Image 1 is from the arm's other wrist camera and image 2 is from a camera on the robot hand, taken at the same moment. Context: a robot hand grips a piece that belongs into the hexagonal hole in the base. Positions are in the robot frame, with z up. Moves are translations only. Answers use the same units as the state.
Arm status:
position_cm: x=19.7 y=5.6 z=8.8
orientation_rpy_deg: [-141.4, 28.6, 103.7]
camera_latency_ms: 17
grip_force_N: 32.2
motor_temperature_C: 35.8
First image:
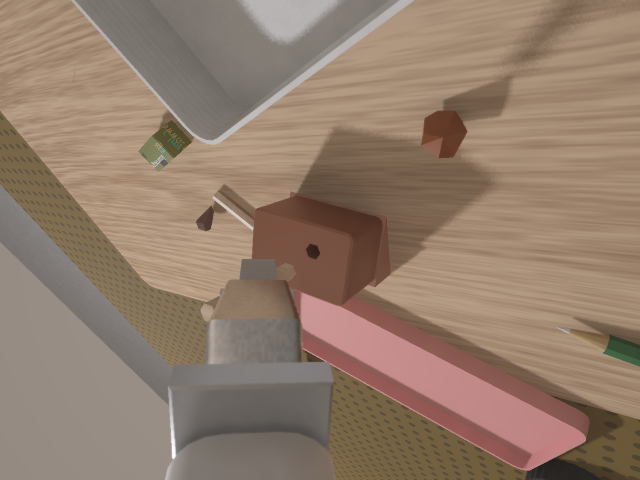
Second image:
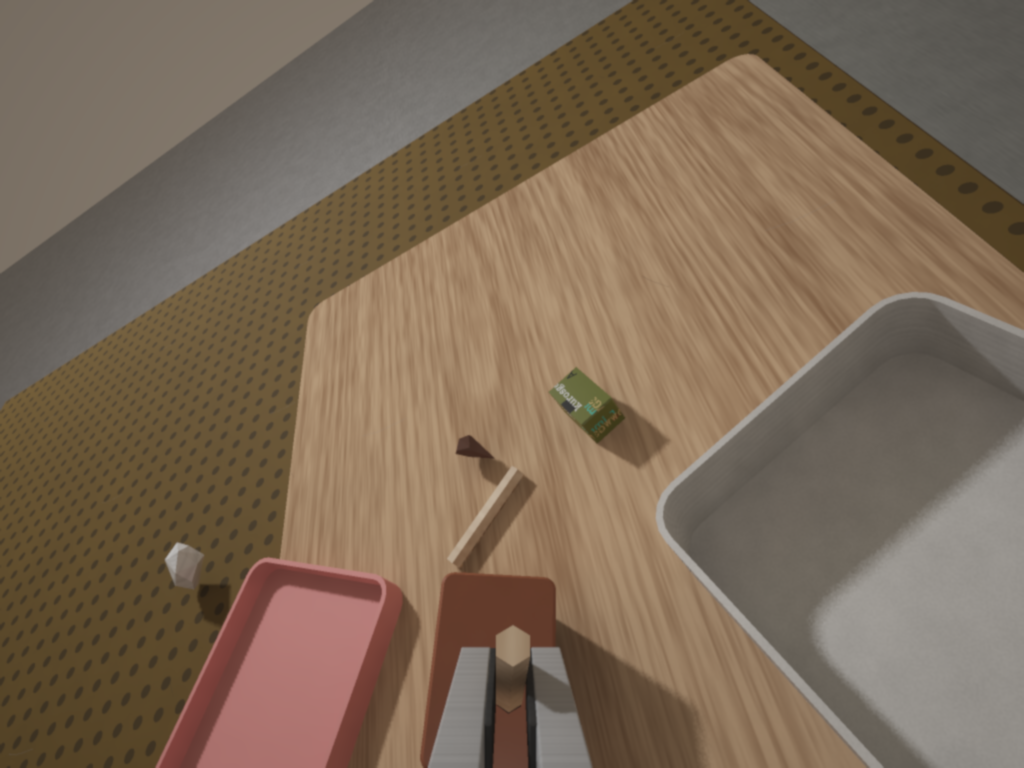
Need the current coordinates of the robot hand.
x=19.7 y=5.6 z=8.8
